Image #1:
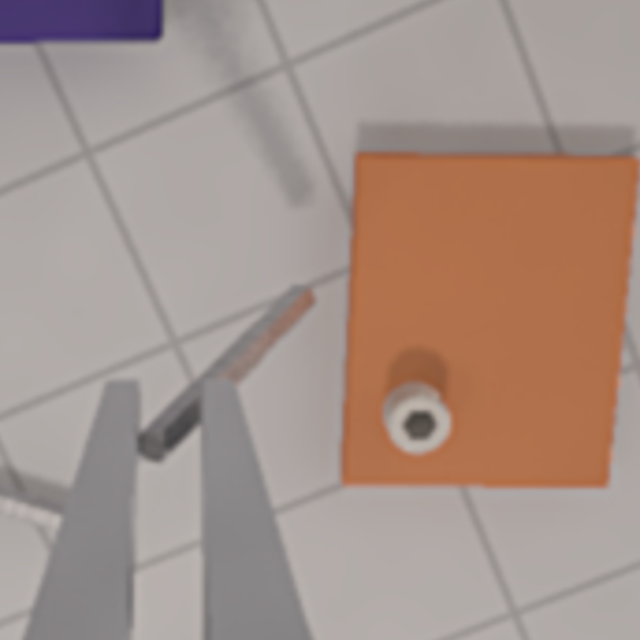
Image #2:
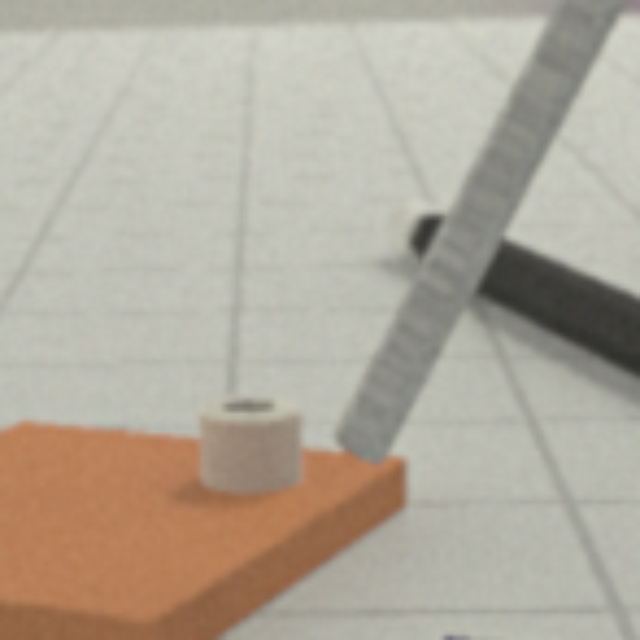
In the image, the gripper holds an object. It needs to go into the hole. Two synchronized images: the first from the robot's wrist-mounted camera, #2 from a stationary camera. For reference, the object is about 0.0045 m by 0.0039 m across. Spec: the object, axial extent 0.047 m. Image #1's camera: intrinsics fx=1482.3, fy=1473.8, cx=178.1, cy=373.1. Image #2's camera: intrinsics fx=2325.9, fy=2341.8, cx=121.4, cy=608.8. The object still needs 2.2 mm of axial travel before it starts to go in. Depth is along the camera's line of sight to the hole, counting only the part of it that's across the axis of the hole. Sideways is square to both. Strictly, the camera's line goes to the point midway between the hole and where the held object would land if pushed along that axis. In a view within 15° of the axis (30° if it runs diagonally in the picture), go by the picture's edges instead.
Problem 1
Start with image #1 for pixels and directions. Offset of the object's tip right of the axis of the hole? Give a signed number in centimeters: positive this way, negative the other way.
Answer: -0.79
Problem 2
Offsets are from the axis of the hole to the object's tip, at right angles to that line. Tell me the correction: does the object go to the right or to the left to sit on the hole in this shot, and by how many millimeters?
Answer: To the right, 7.9 millimeters
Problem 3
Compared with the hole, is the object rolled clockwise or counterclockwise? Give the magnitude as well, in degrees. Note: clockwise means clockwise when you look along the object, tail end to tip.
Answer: Can't tell exactly from this view: somewhere between 10 degrees clockwise and 19 degrees counterclockwise. I'd look again from closer, or from another side.
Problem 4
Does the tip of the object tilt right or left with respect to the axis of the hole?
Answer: Right
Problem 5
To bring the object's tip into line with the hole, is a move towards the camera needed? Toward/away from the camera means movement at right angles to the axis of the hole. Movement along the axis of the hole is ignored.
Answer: No
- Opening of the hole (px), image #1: [419, 424]
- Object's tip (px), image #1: [302, 297]
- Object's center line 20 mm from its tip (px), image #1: [246, 353]
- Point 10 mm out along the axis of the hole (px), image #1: [431, 447]
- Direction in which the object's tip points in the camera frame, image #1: [0.43, -0.40, 0.81]
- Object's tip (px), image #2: [356, 451]
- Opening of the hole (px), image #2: [250, 406]
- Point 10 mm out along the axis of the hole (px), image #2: [248, 290]
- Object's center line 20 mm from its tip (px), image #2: [482, 211]
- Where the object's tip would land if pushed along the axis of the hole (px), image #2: [356, 480]
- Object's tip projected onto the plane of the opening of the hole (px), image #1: [301, 293]
